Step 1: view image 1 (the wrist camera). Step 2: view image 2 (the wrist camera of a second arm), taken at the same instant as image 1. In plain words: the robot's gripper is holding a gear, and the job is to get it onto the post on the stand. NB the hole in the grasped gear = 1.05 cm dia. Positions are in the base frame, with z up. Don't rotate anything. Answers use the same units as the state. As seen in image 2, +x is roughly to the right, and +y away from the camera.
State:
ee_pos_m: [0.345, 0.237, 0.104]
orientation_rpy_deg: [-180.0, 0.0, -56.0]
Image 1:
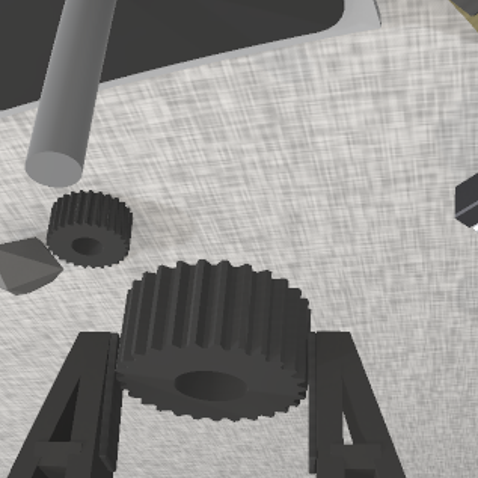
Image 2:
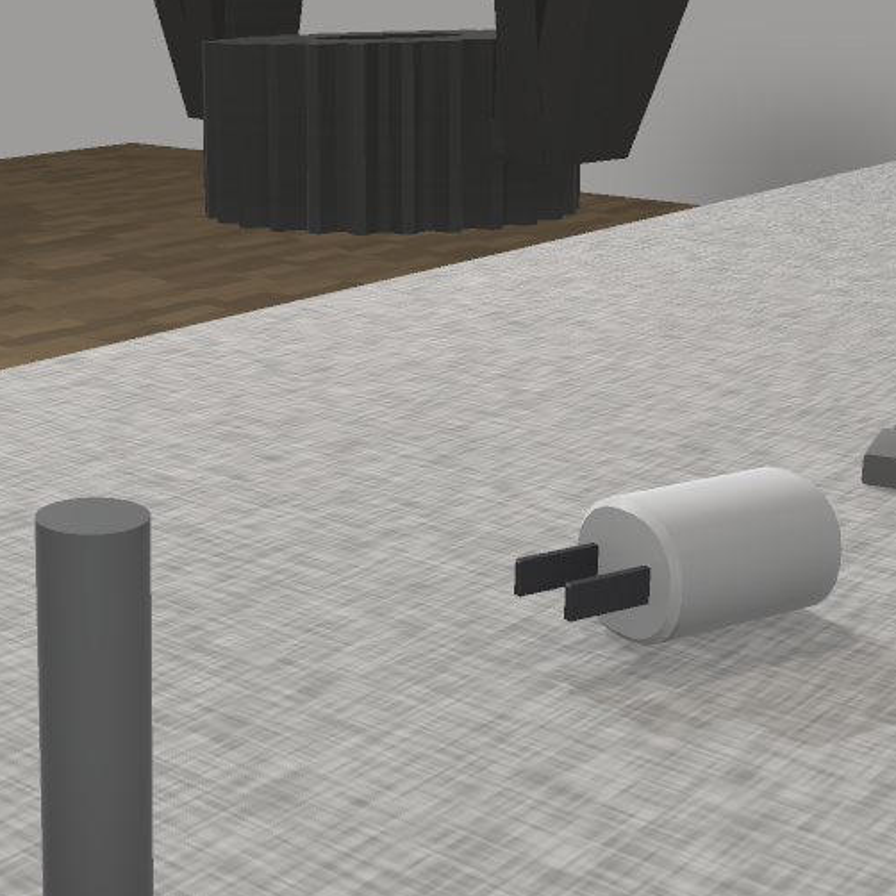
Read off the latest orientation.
[-180.0, 0.0, -56.0]

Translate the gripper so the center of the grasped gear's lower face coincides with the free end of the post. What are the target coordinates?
[0.323, 0.260, 0.073]
